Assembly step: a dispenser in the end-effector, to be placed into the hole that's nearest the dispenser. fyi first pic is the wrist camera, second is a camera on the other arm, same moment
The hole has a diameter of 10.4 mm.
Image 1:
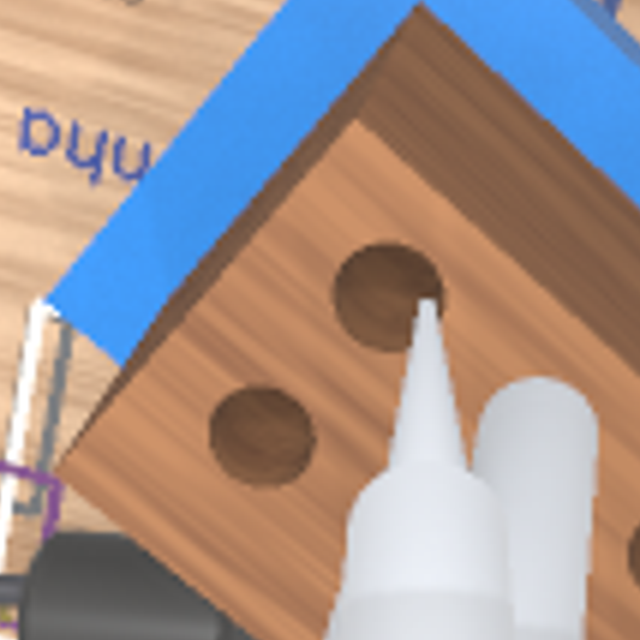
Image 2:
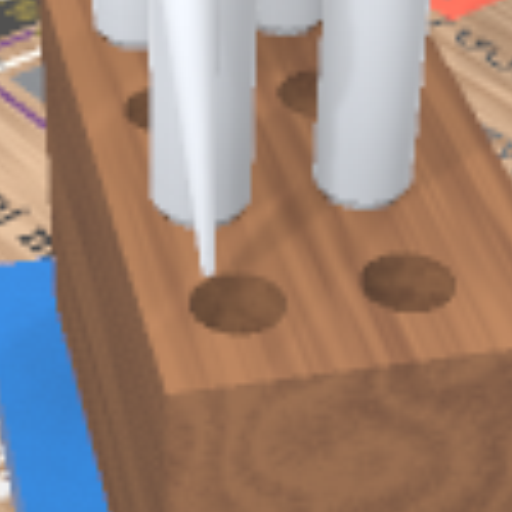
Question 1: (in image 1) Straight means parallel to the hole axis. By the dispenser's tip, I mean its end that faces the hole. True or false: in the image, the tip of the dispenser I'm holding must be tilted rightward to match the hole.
True
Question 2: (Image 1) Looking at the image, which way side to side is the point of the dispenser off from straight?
Left
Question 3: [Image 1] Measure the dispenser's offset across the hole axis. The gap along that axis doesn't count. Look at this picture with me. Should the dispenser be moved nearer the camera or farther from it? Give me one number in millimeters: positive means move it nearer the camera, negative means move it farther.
-1.3 mm
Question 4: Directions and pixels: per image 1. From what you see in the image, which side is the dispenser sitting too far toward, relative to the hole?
The right
